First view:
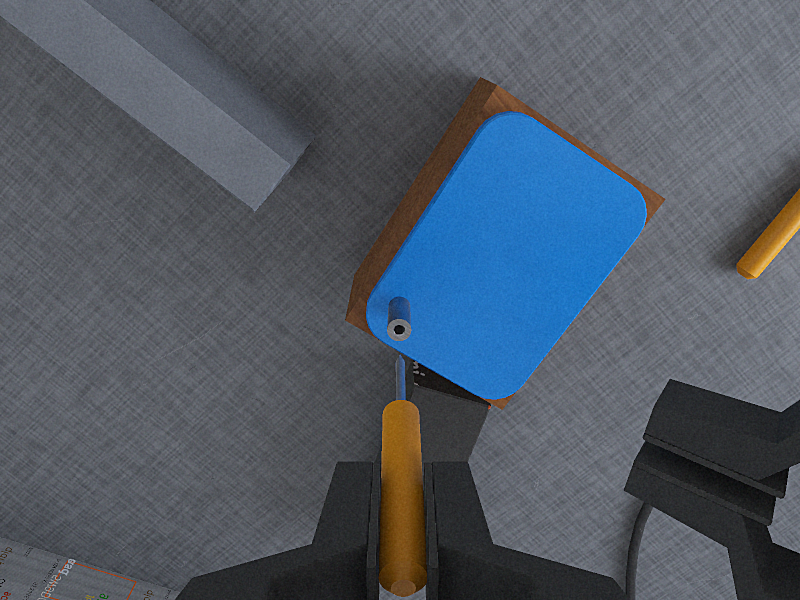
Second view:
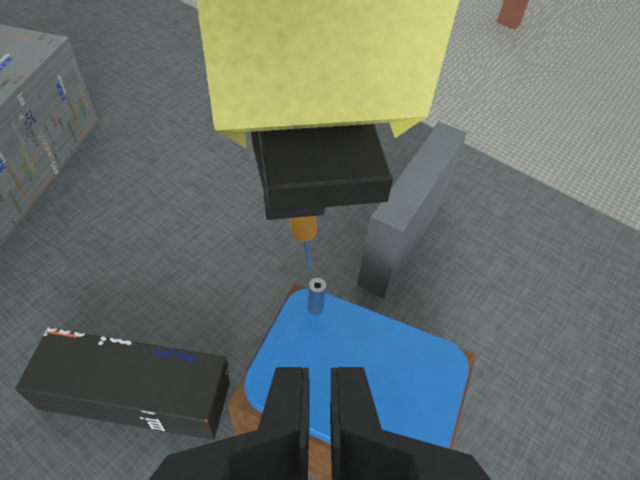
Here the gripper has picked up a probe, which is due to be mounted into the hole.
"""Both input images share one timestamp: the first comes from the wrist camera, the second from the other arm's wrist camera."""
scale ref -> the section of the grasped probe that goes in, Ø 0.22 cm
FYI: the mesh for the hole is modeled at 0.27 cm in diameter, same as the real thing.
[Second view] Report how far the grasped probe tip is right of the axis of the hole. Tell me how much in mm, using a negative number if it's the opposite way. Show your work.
Leading end at (310, 272), hole at (317, 284)
Gap along the axis ≈ 9.0 mm
Pushed straight in, it lands at (309, 286)
Its miss has a component of 7.6 px left
Scale that way ≈ 2.7 px/mm
Offset = 7.6 / 2.7 = 2.8 mm
So: -2.8

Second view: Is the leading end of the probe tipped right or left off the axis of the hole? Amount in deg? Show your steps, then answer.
Leading end at (310, 272)
20 mm back along its center line: (305, 239)
If it were straight, that would be at (313, 237)
The difference has a component of 7.1 px left
At about 3.08 px/mm, that's 7.1 / 3.08 = 2.3 mm
Its tail end leans asin(2.3 / 20) = 7° that way, so its leading end points right
So: 7° right

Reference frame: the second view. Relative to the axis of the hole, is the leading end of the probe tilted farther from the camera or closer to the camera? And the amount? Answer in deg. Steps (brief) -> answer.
If it were straight, the probe would be seen about 34° from end-on
It's seen about 33° from end-on
Its tail end leans 34 - 33 = 1° closer to the camera, so its leading end points farther from the camera
So: 1° farther
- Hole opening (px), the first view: (399, 330)
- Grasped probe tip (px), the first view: (400, 355)
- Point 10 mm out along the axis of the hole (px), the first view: (399, 346)
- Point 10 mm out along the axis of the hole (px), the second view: (318, 269)
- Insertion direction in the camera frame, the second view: [-0.05, 0.61, 0.79]
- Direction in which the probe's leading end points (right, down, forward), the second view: [0.07, 0.58, 0.81]
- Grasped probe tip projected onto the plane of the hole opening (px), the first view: (400, 340)

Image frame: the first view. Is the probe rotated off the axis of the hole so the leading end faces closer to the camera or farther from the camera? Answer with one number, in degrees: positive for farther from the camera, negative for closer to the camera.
-7

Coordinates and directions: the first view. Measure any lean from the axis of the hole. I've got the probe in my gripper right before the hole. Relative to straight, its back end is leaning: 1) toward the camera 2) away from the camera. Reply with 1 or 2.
2
